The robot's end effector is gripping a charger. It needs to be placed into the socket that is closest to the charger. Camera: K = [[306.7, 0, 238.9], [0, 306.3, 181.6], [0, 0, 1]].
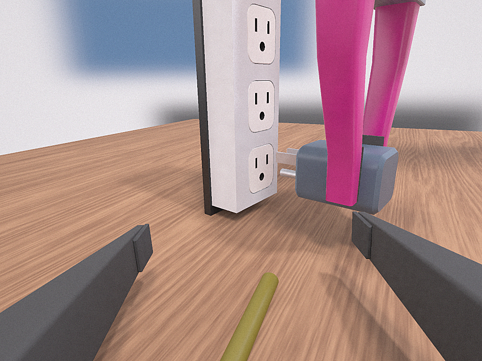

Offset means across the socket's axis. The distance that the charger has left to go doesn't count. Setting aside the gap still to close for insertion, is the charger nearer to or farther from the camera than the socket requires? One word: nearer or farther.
nearer

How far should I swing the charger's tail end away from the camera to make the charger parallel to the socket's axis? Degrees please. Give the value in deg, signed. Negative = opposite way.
0

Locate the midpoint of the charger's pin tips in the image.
(281, 163)

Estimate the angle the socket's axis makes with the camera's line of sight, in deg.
56

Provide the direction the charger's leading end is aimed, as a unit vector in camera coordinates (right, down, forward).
[-0.77, -0.18, 0.61]

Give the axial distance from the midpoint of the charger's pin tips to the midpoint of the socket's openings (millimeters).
19.1

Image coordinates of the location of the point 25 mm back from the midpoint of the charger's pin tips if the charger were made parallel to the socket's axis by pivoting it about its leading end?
(319, 169)

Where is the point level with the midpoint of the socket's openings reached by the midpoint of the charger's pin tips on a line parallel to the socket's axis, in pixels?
(256, 158)
